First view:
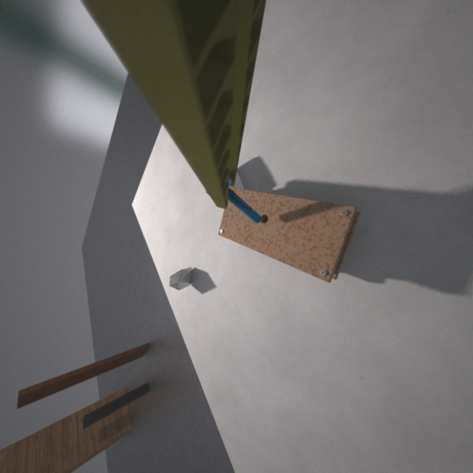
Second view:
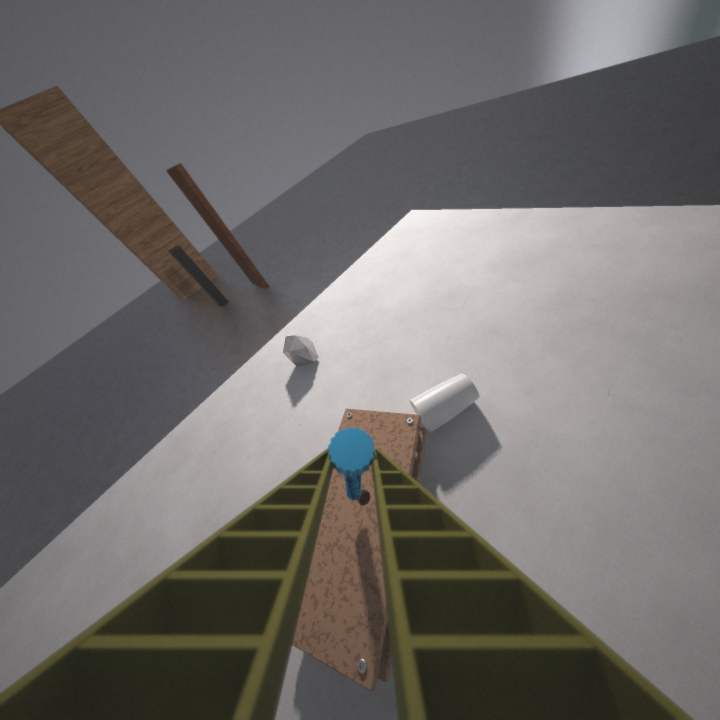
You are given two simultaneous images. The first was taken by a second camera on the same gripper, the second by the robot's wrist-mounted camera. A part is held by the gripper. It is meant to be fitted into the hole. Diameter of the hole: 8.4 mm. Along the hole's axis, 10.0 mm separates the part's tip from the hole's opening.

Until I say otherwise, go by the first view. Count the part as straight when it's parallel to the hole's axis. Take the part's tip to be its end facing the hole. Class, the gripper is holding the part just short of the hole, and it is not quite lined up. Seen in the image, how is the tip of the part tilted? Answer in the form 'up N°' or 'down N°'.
down 19°
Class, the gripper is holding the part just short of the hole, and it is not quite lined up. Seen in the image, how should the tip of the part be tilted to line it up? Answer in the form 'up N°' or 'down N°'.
up 19°
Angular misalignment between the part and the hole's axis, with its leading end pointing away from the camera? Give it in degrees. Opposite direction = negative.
-8
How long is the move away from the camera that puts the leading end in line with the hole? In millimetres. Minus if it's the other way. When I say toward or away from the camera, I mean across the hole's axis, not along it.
0.7
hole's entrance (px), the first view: [264, 218]
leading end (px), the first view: [258, 219]
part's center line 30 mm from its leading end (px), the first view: [237, 201]
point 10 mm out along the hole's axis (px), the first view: [258, 217]
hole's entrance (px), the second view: [363, 497]
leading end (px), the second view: [353, 493]
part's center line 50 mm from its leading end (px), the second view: [351, 452]
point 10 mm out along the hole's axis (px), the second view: [357, 492]
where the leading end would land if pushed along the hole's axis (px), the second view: [360, 498]
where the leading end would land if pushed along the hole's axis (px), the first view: [264, 221]
